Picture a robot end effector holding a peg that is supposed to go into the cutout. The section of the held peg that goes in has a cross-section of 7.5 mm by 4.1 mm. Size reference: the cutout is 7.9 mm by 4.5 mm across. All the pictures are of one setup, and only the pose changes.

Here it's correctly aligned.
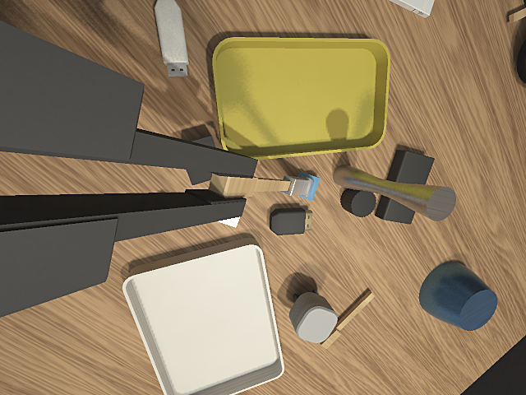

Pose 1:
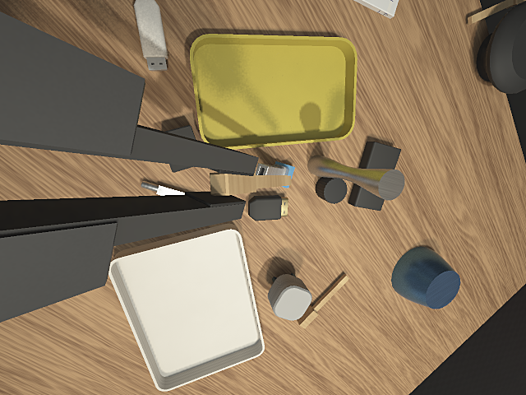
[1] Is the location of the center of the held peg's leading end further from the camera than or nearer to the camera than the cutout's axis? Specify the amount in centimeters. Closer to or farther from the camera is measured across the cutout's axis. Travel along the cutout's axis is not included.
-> Nearer, 2.7 cm
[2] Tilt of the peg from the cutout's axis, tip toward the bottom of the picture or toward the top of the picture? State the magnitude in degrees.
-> Up, 2 deg
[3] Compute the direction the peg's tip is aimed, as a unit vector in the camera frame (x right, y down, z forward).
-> [0.47, -0.07, 0.88]

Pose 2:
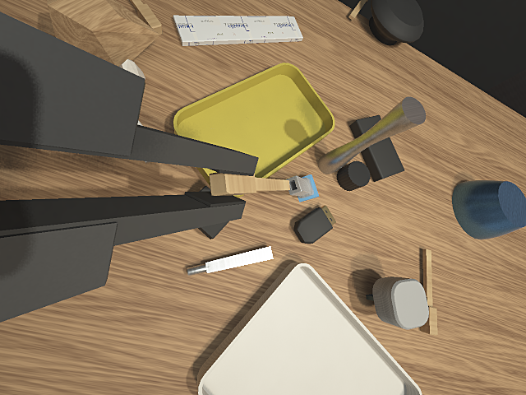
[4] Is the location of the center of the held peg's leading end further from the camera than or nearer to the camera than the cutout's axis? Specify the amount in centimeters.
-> Further, 0.2 cm
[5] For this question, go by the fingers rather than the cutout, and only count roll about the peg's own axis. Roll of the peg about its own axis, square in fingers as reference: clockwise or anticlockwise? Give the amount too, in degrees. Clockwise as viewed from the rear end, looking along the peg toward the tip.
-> Anticlockwise, 26 deg
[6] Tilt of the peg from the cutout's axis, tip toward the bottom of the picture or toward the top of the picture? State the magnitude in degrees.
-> Up, 4 deg
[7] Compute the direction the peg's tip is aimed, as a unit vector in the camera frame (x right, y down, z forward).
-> [0.45, -0.02, 0.89]

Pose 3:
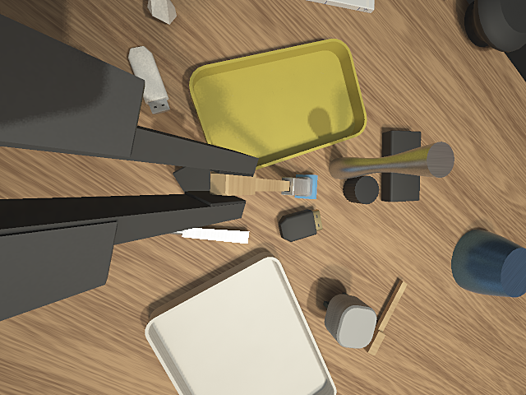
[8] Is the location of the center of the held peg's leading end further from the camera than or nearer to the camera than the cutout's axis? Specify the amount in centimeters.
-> 0.0 cm
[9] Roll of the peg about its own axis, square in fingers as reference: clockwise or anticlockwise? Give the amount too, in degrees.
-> Anticlockwise, 16 deg
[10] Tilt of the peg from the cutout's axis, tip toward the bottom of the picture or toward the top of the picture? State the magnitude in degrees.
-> 0 deg
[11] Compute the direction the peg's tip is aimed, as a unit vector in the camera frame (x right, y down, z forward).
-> [0.45, -0.02, 0.89]

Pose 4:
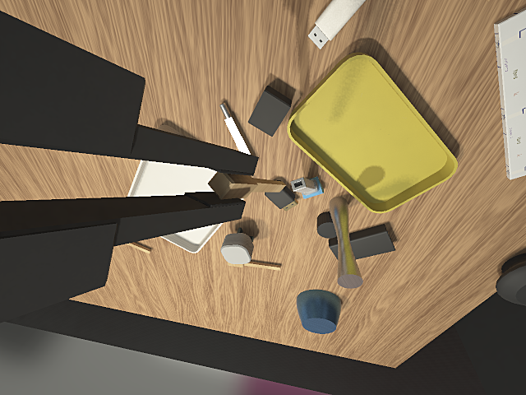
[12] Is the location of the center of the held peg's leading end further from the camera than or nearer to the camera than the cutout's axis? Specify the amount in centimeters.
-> Nearer, 0.2 cm
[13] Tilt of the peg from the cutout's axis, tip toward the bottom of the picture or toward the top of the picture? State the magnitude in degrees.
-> Up, 3 deg
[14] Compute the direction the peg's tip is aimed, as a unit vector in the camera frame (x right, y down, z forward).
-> [0.39, -0.01, 0.92]

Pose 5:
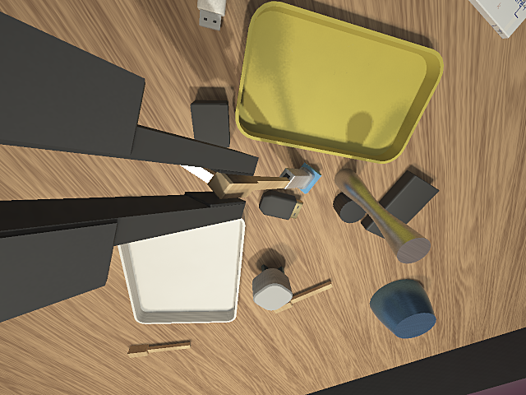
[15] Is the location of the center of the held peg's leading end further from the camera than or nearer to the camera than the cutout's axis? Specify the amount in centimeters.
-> Nearer, 0.1 cm
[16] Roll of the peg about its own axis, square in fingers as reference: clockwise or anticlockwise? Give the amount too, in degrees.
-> Clockwise, 26 deg
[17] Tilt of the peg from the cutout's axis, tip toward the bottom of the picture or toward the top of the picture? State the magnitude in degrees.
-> Down, 1 deg
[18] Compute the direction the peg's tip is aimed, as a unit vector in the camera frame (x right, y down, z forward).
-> [0.43, -0.05, 0.90]

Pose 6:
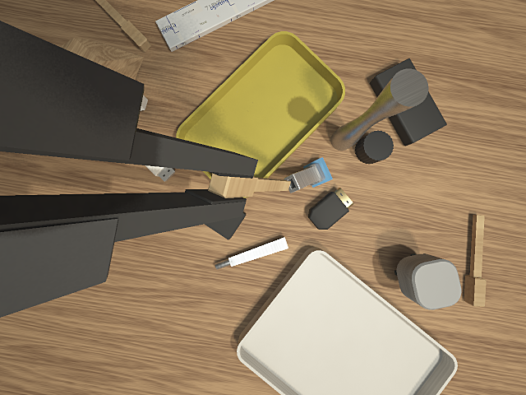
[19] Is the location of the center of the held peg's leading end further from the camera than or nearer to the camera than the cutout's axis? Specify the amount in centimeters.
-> Nearer, 0.2 cm
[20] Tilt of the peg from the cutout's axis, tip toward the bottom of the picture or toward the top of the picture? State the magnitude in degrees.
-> Down, 9 deg
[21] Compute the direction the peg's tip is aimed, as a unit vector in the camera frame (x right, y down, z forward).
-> [0.45, -0.02, 0.89]

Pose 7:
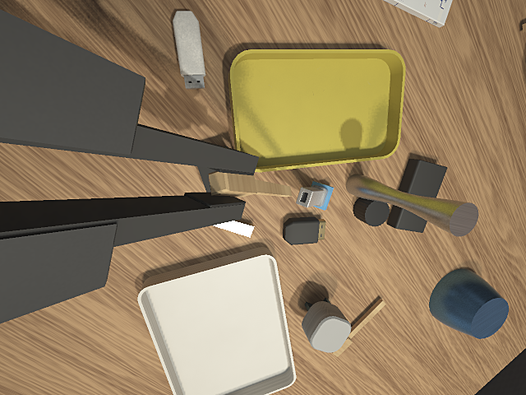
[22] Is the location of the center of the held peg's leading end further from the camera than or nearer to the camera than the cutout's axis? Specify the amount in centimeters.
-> Further, 1.0 cm
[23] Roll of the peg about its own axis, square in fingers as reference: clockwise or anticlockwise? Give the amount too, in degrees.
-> Anticlockwise, 31 deg
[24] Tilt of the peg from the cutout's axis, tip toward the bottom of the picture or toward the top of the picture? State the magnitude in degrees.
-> Down, 4 deg
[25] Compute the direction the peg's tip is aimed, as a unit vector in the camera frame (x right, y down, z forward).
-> [0.47, 0.04, 0.88]
